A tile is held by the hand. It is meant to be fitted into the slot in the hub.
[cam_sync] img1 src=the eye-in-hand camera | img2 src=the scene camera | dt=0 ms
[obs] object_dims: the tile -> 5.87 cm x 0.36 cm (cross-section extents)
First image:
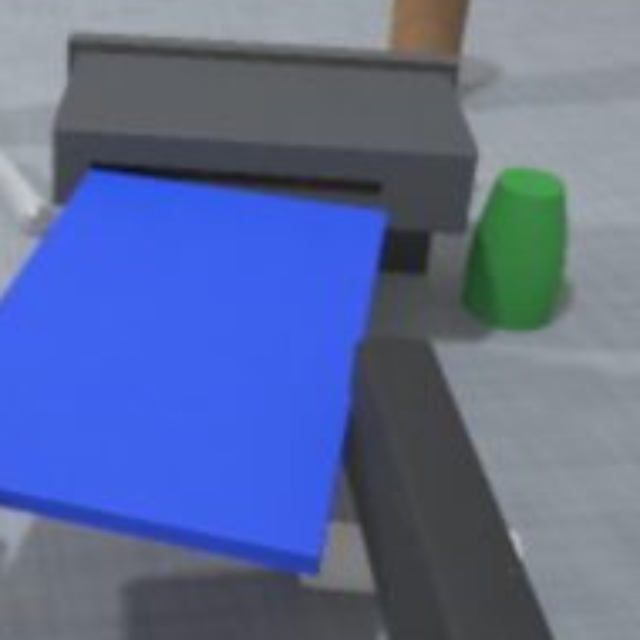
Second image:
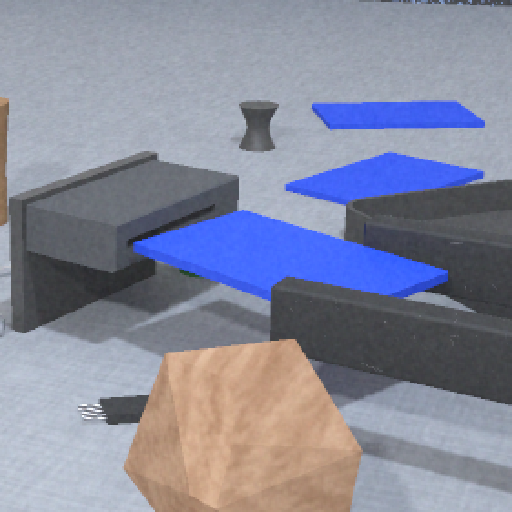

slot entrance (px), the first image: x=233, y=180
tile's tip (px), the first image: x=233, y=198
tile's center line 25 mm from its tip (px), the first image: x=206, y=259
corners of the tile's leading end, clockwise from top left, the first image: x=90, y=169, x=386, y=211, x=384, y=228, x=90, y=185
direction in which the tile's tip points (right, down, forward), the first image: [0.28, -0.41, 0.86]
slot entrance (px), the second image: x=172, y=226
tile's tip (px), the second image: x=189, y=229
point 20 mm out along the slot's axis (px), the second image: x=216, y=235
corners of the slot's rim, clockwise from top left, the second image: x=126, y=240, x=215, y=203, x=215, y=213, x=126, y=250
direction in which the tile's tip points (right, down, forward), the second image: [-0.59, -0.24, 0.77]
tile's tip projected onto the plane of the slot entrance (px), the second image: x=172, y=226
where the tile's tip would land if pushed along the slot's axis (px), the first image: x=233, y=180
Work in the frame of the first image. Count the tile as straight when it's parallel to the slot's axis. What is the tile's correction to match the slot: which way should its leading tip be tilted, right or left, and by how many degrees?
Left, 11 degrees
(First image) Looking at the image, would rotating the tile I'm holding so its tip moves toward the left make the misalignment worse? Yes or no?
No
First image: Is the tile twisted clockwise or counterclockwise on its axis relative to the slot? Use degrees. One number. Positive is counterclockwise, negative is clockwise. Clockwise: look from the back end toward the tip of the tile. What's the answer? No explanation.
1
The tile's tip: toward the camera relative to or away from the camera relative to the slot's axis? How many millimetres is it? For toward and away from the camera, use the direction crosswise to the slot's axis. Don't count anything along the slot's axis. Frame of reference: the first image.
0.0 mm
